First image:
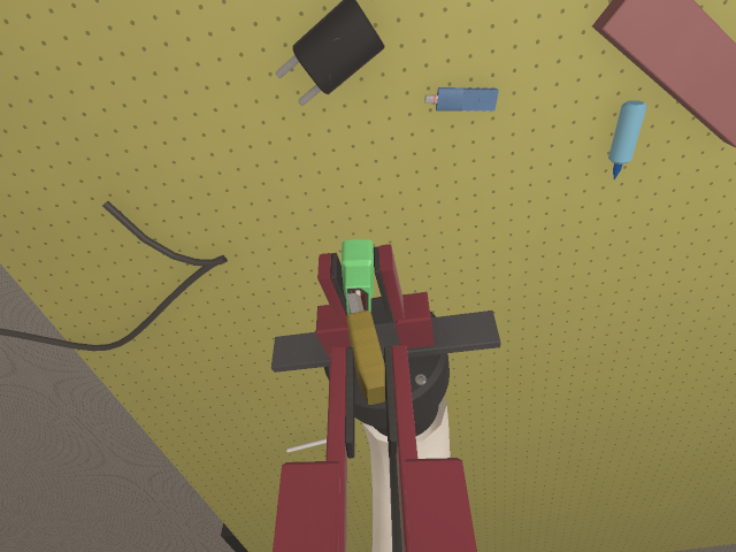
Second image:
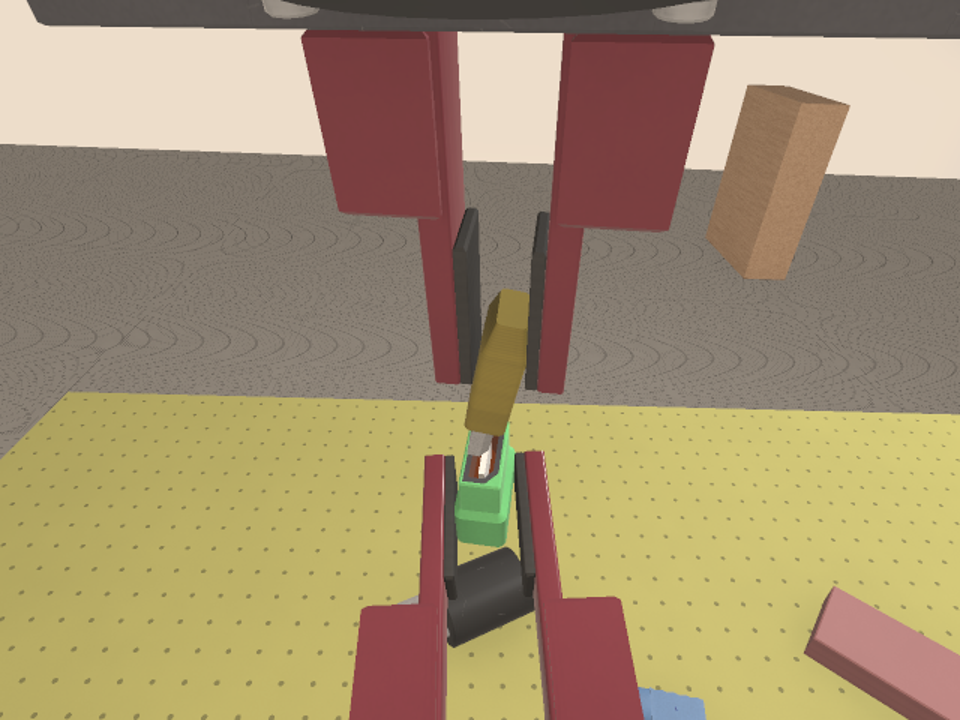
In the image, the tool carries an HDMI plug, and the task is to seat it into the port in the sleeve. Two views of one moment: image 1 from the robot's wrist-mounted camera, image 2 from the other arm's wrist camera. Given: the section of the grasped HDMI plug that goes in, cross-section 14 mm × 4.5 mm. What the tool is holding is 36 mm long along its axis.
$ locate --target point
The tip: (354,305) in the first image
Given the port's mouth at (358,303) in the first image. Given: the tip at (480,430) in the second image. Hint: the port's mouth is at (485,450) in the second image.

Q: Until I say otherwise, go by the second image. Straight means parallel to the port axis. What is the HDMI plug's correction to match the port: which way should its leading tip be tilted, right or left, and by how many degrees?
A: Right, 10.3 degrees
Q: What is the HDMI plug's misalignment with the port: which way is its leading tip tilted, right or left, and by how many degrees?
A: Left, 10.3 degrees
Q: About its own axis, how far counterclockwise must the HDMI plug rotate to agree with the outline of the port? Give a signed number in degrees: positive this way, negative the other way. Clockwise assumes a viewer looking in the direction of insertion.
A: -1.6
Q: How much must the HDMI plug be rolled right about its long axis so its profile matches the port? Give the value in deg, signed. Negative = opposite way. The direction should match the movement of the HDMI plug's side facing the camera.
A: -1.6
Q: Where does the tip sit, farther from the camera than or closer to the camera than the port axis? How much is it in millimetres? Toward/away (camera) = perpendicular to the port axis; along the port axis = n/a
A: 3 mm farther
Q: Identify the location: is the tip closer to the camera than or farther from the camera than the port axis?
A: farther
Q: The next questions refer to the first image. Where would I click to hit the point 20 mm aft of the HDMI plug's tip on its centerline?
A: (365,352)
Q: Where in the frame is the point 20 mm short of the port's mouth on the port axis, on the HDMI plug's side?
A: (359,350)
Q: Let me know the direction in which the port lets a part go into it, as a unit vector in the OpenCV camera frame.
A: [-0.02, -0.74, 0.67]
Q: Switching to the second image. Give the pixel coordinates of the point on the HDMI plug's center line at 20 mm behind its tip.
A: (497,369)
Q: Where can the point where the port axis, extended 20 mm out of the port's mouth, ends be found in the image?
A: (483,389)
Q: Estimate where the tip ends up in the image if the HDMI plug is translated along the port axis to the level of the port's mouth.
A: (481,439)
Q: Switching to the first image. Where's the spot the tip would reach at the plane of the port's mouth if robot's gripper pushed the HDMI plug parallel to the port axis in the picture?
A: (354,298)
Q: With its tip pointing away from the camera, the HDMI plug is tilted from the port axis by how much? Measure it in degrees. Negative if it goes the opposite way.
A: 0.8
